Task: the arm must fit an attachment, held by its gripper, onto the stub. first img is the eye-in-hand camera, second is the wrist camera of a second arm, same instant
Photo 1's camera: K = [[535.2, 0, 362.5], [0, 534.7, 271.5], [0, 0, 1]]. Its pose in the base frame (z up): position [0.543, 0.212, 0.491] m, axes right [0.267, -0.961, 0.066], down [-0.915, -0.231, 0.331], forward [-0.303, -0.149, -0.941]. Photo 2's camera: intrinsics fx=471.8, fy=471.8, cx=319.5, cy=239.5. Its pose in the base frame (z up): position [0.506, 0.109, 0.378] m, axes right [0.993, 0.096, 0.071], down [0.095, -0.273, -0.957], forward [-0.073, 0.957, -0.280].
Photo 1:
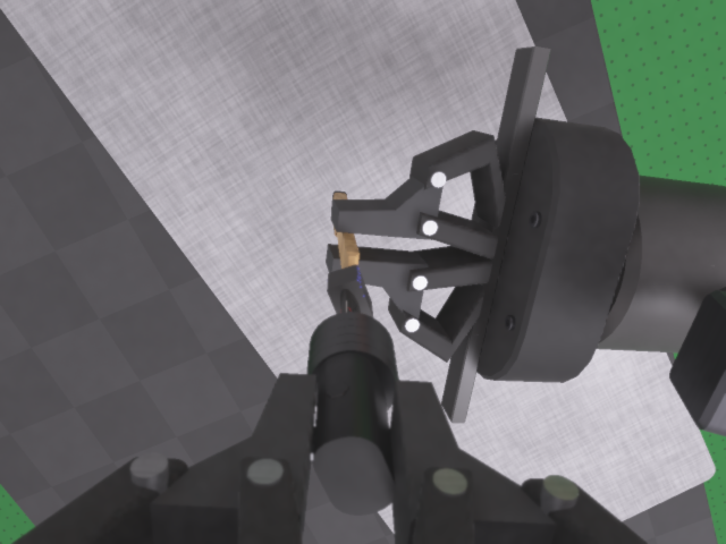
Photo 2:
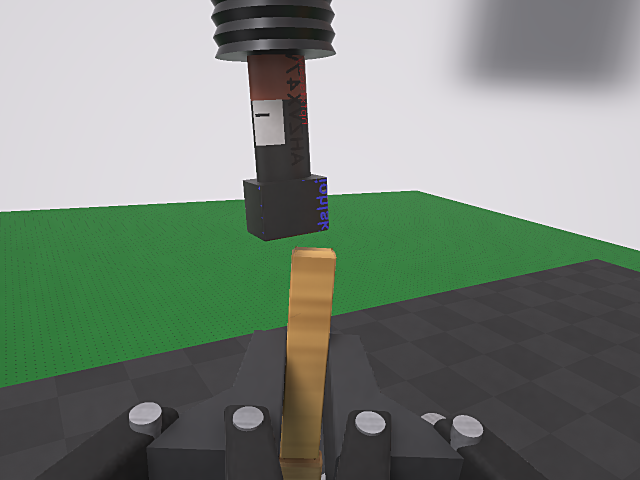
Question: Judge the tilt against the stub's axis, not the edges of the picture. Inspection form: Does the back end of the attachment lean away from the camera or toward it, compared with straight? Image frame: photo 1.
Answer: The back end leans 6° away from the camera.
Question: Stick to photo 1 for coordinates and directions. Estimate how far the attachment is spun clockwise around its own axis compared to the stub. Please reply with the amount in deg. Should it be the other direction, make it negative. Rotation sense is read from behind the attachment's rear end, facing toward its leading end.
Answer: -26
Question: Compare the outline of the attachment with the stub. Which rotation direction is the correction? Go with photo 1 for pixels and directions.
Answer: Clockwise
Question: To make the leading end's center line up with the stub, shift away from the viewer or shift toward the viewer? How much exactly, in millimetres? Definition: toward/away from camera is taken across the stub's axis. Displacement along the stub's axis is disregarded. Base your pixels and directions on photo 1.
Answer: 4.9 mm toward
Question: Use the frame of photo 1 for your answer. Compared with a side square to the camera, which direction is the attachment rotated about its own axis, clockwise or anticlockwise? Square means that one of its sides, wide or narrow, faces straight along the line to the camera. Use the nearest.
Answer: Anticlockwise
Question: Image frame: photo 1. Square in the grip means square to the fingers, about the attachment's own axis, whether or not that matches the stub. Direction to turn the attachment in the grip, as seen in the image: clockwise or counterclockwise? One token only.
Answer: clockwise
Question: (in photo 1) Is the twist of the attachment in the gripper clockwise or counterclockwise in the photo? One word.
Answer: counterclockwise
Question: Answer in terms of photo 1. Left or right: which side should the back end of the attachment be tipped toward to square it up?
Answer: Right
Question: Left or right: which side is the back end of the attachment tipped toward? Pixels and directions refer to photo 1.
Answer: Left
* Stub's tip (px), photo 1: (351, 267)
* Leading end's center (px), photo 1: (350, 288)
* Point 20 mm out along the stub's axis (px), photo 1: (356, 293)
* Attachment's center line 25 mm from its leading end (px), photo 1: (351, 338)
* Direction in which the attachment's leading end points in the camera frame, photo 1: [-0.03, -0.43, 0.90]
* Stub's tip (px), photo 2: (314, 249)
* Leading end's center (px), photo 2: (288, 231)
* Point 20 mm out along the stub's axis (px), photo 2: (322, 141)
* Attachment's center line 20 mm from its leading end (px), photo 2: (280, 119)
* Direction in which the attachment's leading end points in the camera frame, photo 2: [0.05, 0.96, 0.27]
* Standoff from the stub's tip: 3.3 mm
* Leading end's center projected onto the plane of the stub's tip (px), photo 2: (287, 247)
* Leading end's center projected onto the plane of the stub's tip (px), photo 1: (349, 284)
